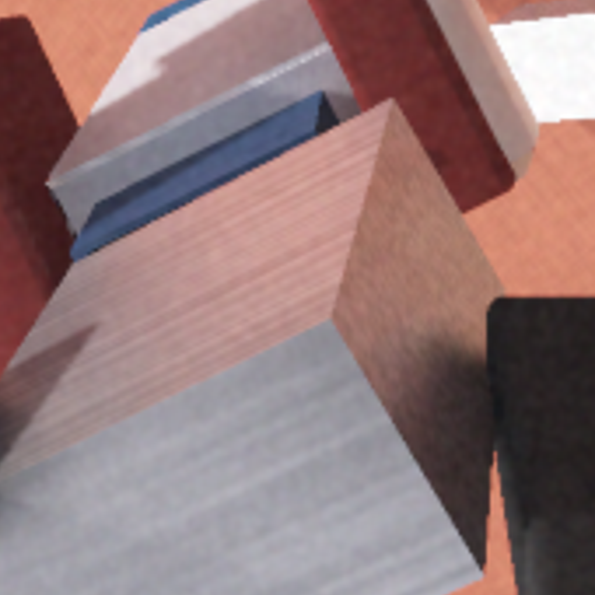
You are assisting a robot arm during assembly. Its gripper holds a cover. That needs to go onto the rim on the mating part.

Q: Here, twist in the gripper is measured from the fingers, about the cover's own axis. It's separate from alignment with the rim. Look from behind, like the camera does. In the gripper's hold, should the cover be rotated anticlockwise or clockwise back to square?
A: It should be rotated clockwise by 30 degrees.
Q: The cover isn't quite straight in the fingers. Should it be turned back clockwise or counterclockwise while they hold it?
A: It should be turned back clockwise, 30 degrees.
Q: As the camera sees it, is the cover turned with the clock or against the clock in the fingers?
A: against
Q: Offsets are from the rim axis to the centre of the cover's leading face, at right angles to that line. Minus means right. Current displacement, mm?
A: -4.8 mm
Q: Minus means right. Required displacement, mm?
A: 4.8 mm
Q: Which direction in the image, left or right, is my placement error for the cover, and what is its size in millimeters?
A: Right, 4.8 mm
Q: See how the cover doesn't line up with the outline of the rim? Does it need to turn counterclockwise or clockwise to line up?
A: clockwise
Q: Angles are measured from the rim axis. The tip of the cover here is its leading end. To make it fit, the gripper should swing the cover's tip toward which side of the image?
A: Left
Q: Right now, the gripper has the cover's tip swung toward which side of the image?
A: Right
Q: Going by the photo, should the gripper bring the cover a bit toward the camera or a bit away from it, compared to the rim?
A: A bit away from the camera, 4.0 mm.
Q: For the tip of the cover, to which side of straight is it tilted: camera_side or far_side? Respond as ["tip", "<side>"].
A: ["tip", "camera_side"]
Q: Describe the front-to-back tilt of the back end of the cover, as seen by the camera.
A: Leaning away from the camera
